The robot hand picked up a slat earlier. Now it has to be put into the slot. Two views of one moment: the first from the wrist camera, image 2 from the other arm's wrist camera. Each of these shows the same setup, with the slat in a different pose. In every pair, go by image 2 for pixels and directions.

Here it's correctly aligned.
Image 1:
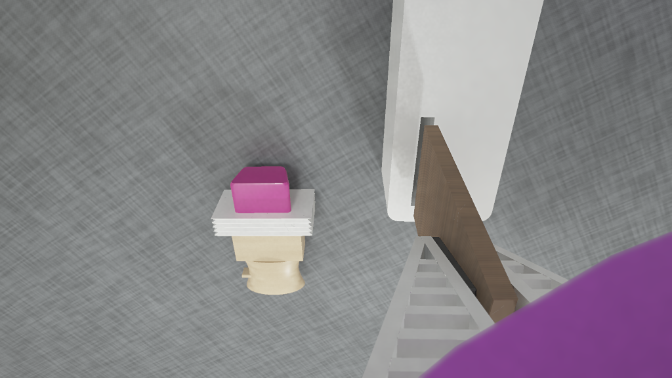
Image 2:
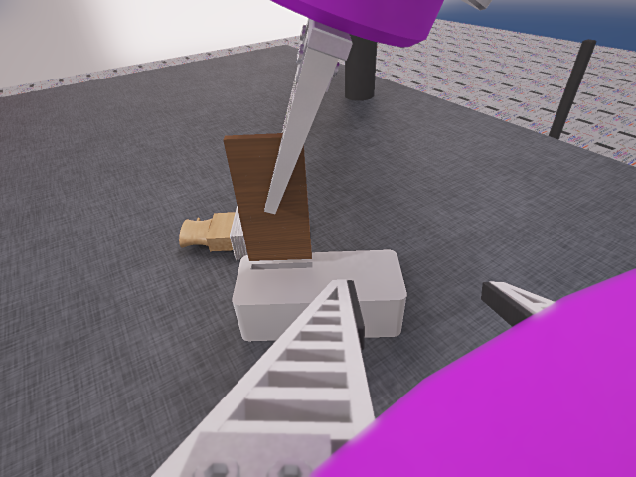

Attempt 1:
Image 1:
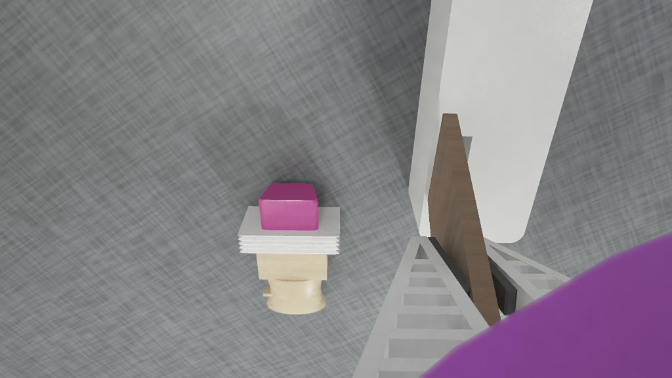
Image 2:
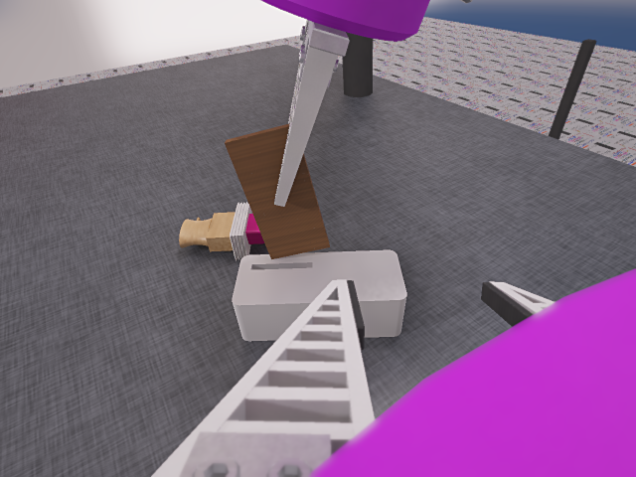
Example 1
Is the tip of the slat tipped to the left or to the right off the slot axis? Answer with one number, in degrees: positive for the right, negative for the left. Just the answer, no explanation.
10.9

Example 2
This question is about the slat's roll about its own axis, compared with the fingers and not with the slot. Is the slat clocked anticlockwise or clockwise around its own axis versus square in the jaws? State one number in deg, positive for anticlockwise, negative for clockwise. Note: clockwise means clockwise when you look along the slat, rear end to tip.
0.5

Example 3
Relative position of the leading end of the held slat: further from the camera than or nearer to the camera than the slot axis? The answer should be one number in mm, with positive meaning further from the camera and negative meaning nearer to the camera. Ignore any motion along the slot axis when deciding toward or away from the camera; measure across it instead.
7.1

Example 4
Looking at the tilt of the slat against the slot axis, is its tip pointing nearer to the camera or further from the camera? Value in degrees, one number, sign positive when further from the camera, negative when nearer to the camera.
-6.5
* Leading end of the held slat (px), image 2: (300, 251)
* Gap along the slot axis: 4.2 mm

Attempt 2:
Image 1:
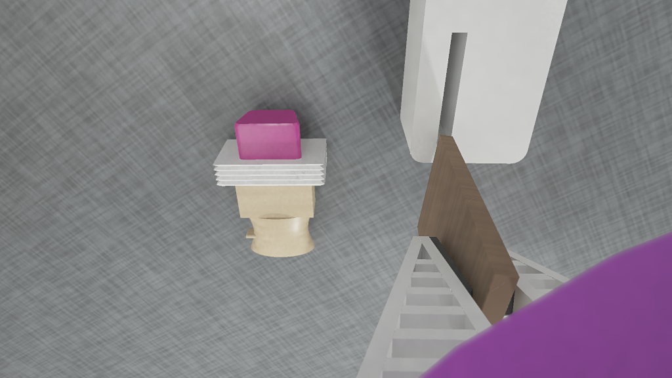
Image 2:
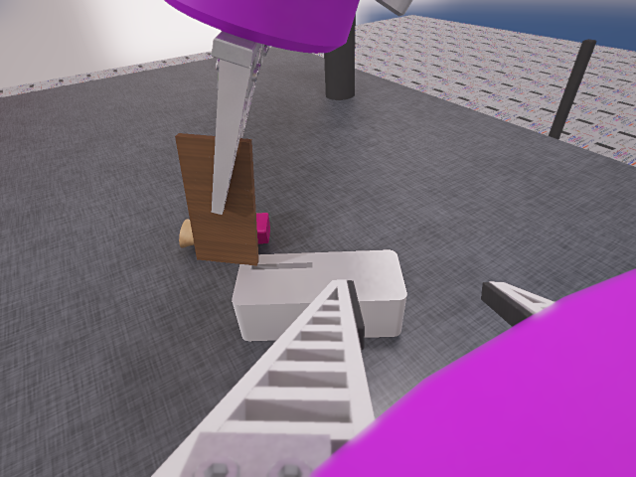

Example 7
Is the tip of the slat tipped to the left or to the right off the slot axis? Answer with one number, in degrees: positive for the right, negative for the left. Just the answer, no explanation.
-6.0

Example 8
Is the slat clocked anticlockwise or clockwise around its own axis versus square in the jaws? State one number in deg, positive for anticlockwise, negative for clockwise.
-6.6

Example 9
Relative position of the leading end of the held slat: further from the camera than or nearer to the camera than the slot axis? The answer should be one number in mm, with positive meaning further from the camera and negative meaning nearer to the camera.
11.2

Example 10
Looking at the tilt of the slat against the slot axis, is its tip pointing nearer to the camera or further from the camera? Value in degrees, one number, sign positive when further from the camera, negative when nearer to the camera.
-2.8
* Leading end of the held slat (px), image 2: (228, 260)
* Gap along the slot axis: 4.2 mm

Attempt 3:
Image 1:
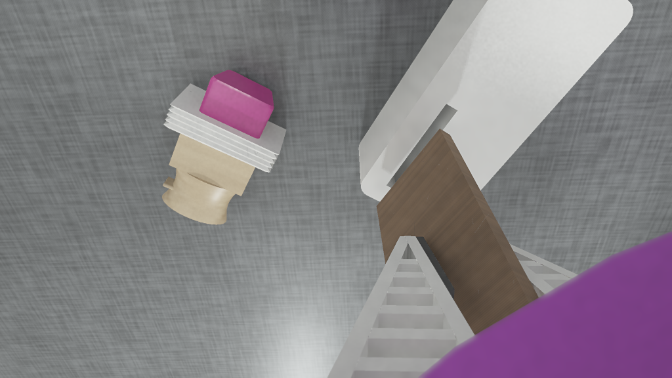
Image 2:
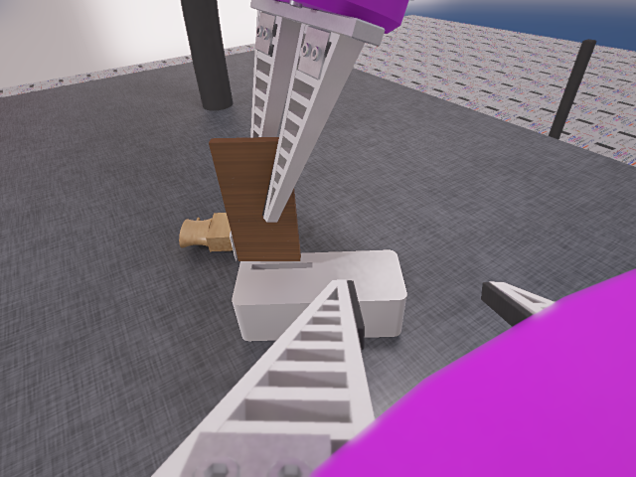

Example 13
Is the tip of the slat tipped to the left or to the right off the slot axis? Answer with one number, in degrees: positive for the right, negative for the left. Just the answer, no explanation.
0.2

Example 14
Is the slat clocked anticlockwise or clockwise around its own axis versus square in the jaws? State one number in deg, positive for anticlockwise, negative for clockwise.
-31.6

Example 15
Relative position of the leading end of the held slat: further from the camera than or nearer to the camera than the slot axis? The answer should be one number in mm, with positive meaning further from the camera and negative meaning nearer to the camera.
1.5

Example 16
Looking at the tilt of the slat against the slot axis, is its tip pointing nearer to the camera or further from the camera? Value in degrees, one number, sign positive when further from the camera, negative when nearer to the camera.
1.8
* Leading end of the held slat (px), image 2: (269, 258)
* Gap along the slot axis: 6.5 mm
